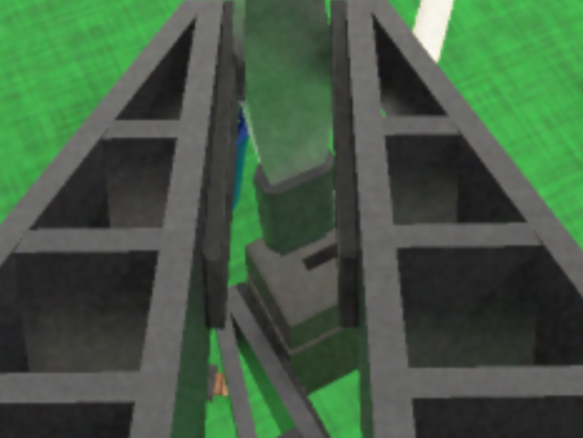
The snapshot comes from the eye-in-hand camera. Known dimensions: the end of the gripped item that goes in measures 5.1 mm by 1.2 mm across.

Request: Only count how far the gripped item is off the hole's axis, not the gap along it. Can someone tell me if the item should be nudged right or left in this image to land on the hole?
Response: It should be nudged right.

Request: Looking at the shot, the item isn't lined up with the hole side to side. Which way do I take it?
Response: Right

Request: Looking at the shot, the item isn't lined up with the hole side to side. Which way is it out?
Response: Left

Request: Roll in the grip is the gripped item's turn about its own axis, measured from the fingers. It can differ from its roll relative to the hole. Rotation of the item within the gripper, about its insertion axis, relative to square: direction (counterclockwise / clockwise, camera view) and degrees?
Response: counterclockwise, 23°

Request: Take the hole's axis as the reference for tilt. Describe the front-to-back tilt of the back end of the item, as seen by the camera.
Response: Leaning toward the camera

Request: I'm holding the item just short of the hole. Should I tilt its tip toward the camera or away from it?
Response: Toward the camera.

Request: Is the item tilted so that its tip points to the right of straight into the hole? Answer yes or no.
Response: yes

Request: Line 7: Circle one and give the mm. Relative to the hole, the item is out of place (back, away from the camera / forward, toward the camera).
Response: Forward, toward the camera, 4 mm

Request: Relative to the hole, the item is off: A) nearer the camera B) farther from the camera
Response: A

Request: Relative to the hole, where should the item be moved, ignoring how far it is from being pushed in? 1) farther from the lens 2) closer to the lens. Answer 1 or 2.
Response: 1
